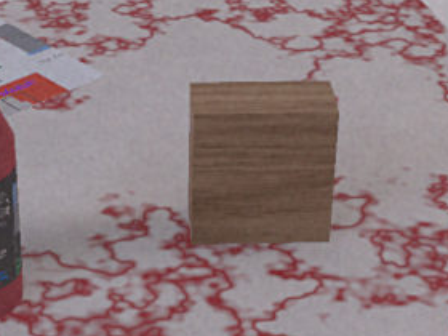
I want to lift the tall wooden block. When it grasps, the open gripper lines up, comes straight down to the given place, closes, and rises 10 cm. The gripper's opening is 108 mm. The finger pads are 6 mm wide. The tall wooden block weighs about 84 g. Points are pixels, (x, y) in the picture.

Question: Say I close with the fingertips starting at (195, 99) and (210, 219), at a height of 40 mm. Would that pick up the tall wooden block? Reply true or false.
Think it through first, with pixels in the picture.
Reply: Way in: clear.
The fingers overlap it by 31 mm from their tips.
Width at the pads: 30 mm
Once gripped, the pads press on it head-on.
Weight: about 84 g
Center of mass: (260, 163), 28 mm horizontally from the middle of where it's gripped
The pads can hold that.
Answer: true
